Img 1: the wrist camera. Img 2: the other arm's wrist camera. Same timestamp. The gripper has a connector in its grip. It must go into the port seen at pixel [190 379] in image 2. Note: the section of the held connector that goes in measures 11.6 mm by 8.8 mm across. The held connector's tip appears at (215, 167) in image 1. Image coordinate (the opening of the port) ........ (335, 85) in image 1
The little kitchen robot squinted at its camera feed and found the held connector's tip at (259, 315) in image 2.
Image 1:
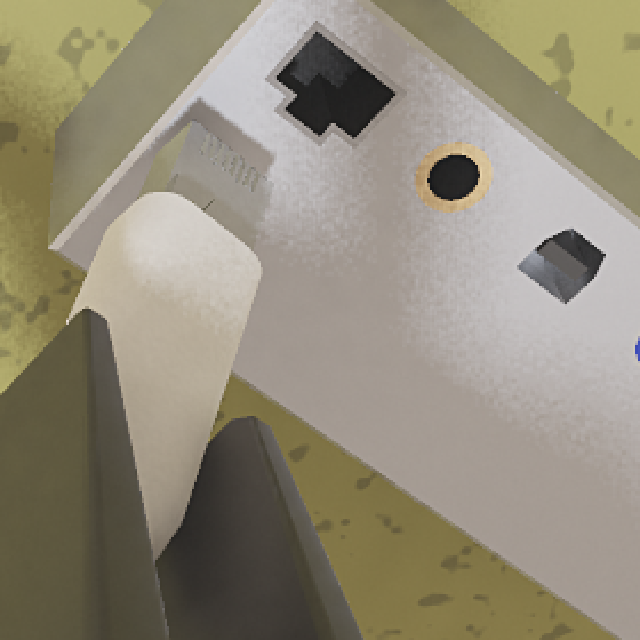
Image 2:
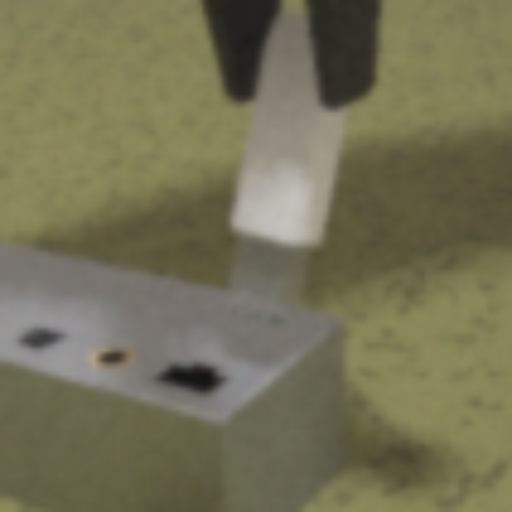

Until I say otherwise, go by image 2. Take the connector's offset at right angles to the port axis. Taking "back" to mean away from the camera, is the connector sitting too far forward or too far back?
too far back

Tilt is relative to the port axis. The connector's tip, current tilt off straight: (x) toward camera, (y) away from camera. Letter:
x

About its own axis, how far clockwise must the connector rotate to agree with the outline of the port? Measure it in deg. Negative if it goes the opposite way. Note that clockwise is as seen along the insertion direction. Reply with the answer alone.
0

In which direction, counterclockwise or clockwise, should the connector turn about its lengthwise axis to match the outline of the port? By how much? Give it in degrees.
0°
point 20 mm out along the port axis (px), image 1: (359, 161)
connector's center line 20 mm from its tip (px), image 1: (172, 283)
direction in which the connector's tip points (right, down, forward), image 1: [0.28, -0.67, 0.69]
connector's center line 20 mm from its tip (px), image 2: (280, 210)
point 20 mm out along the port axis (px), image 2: (183, 279)
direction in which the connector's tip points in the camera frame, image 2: [-0.15, 0.93, 0.34]
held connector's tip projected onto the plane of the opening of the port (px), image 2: (261, 358)
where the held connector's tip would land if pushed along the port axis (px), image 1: (211, 133)
